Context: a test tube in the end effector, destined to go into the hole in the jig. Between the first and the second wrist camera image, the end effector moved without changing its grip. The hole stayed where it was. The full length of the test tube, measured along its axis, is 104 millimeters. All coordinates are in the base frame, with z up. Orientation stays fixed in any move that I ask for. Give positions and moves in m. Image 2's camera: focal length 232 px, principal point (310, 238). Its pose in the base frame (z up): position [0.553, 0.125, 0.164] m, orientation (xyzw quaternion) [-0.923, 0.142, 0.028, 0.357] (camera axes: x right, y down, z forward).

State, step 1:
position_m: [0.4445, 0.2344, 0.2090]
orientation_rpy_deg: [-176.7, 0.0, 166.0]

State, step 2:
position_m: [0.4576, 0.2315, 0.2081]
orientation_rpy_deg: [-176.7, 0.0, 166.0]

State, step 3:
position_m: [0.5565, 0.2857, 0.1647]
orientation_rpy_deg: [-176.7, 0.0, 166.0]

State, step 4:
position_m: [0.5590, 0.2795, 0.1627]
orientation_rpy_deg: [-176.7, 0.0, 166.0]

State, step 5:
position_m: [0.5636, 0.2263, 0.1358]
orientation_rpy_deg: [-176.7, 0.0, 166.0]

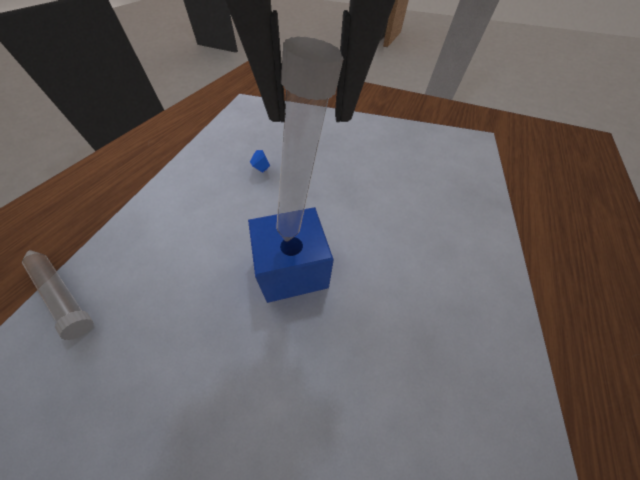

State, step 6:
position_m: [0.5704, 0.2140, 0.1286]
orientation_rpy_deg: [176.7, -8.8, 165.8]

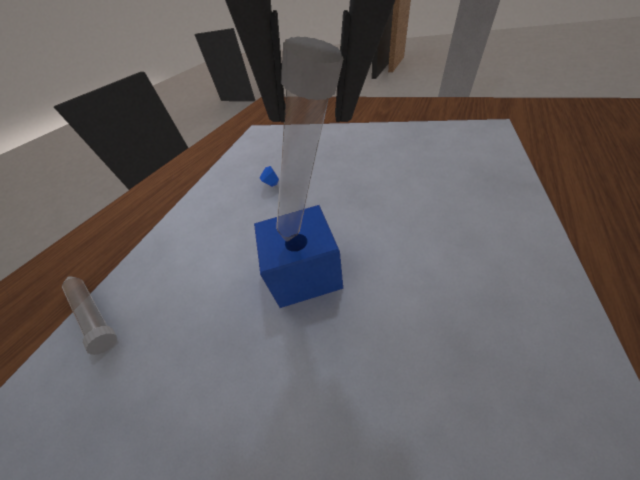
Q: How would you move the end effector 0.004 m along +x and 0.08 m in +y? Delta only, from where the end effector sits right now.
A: [0.0040, 0.0800, 0.0000]
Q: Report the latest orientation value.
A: [176.7, -8.8, 165.8]
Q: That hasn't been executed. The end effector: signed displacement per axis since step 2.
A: [0.1128, -0.0175, -0.0795]
